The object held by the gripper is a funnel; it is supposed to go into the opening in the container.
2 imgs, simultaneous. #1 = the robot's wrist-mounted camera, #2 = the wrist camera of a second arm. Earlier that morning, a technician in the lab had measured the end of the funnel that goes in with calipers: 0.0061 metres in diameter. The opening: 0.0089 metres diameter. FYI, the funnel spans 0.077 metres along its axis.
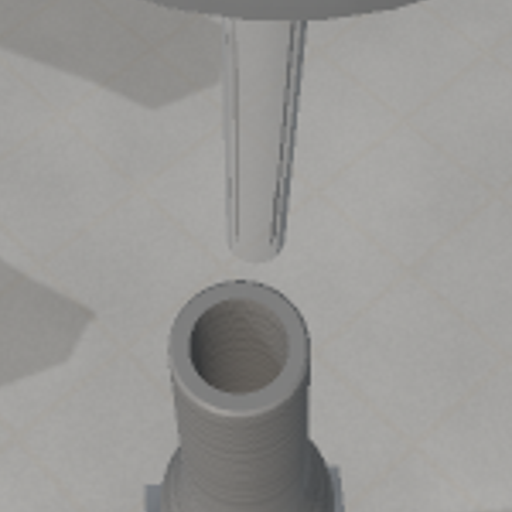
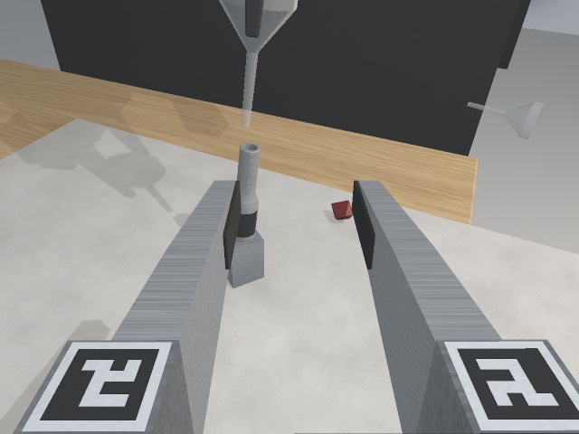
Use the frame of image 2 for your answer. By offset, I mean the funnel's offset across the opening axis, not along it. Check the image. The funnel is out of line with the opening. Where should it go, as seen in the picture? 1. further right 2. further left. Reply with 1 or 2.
1
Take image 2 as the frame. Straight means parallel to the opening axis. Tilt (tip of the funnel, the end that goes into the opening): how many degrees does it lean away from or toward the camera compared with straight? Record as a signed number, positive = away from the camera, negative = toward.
-2°
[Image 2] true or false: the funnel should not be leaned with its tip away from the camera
false
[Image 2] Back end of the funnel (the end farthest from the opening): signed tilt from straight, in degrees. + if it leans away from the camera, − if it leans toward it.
2°
